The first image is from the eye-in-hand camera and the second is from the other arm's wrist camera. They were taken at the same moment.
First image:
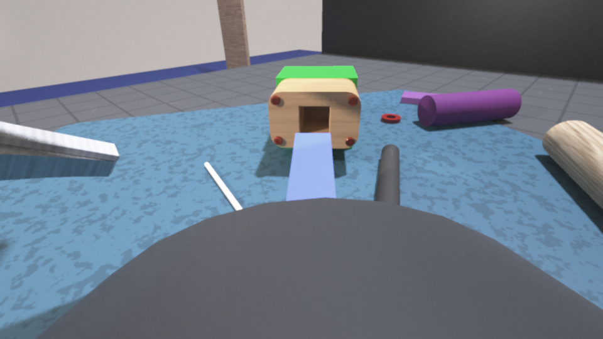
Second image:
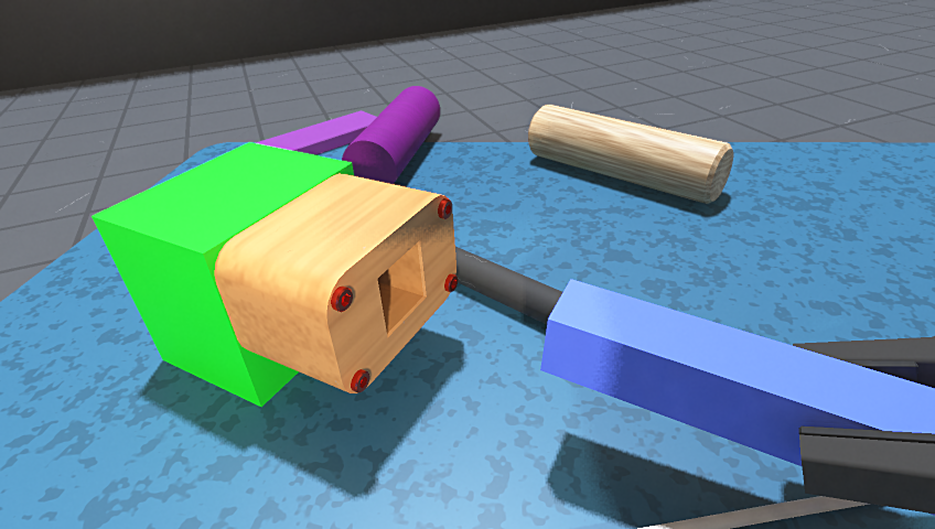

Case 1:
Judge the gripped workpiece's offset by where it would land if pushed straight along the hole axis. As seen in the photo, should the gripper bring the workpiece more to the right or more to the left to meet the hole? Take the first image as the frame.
It should bring it more to the left.
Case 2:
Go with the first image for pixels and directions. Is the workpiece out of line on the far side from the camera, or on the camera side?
On the camera side, 2.5 mm.
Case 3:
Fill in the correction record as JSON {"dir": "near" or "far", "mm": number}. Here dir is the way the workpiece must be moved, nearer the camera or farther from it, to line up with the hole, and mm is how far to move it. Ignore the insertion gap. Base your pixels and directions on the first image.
{"dir": "far", "mm": 2.5}
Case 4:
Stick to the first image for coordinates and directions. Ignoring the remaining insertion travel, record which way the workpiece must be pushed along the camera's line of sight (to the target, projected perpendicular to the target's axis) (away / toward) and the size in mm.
Away, 2.5 mm
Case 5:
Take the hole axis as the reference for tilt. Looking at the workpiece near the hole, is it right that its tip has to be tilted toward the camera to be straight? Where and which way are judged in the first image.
No
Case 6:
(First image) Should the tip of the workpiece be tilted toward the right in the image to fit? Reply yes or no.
yes
